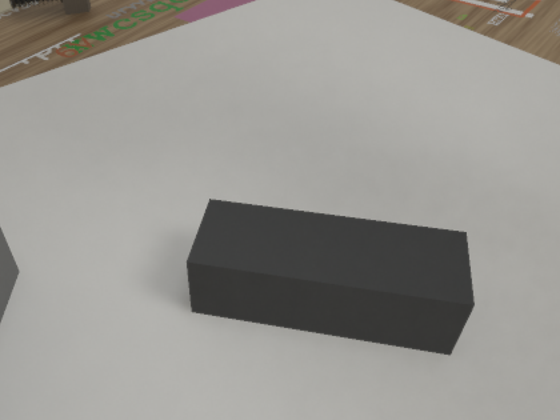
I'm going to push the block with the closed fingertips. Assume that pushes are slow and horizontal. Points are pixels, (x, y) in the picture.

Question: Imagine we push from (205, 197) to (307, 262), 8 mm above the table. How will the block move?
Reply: It slides, and turns counterclockwise by about 20° (seen from above).
